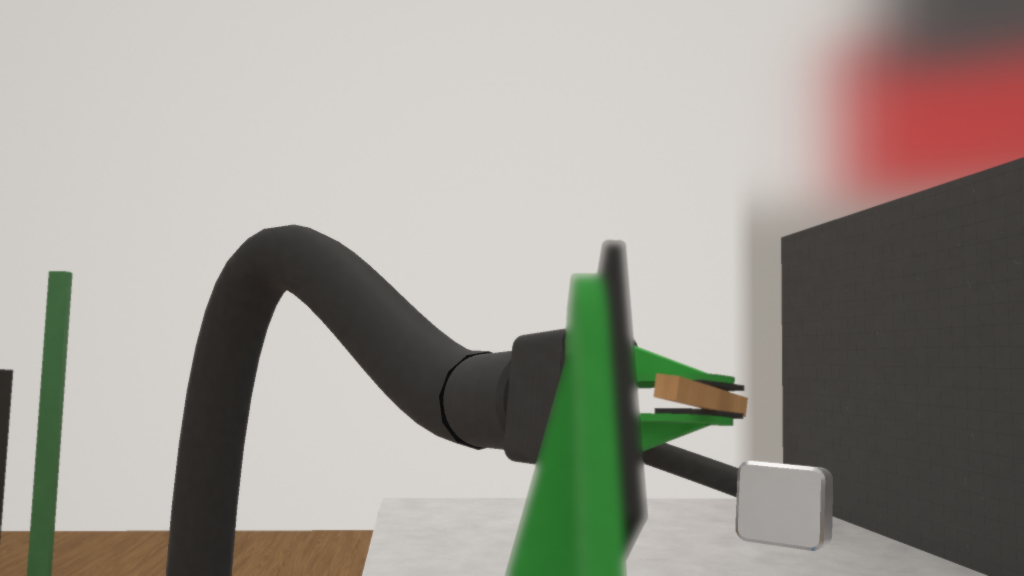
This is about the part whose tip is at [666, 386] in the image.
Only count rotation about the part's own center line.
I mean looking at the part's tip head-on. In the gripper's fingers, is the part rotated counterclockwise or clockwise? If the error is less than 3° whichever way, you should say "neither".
Clockwise
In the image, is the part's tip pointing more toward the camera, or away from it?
Toward
